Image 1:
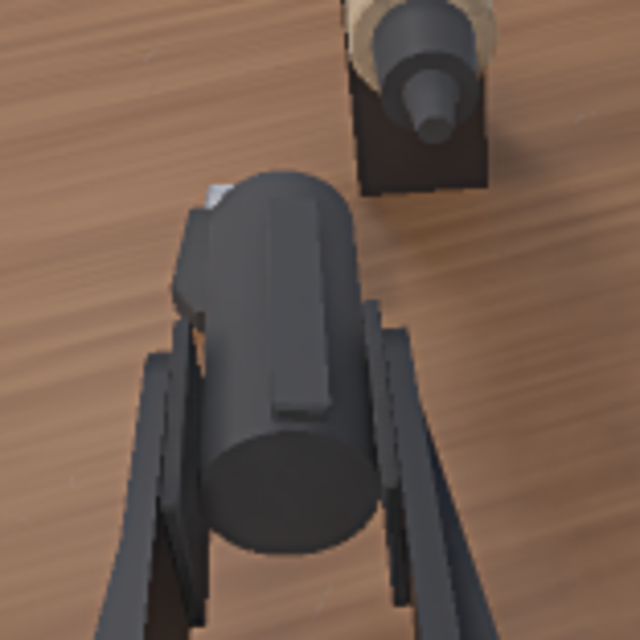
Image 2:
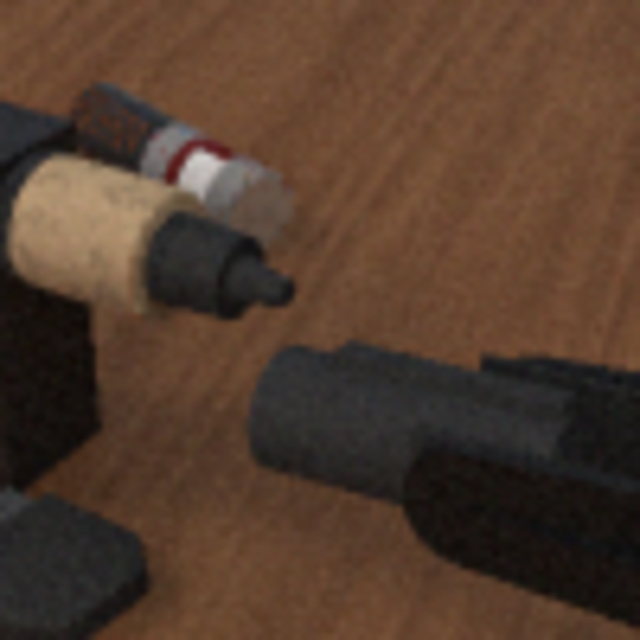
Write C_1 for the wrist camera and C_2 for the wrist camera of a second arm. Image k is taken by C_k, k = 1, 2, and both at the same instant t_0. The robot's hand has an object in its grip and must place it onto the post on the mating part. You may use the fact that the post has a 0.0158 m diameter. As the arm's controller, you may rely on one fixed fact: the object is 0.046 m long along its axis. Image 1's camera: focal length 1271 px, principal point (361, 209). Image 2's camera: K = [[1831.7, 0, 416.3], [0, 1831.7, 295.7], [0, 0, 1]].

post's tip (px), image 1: (435, 130)
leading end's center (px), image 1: (282, 228)
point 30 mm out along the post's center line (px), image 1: (455, 277)
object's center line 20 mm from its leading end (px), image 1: (284, 328)
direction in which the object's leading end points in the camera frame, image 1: [-0.07, -0.58, 0.81]
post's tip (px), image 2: (287, 293)
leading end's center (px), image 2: (280, 406)
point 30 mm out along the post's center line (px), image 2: (453, 345)
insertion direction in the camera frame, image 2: [-0.87, -0.26, 0.42]
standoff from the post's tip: 13 mm
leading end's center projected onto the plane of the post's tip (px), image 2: (210, 381)
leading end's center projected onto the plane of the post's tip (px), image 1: (283, 169)
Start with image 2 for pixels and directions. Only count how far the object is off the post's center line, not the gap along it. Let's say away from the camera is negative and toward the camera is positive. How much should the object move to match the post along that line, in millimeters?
-14 mm
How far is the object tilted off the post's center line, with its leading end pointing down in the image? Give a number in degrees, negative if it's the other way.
4
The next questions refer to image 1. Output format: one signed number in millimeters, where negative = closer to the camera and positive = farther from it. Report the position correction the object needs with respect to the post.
-5
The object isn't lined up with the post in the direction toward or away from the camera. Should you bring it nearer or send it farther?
Nearer
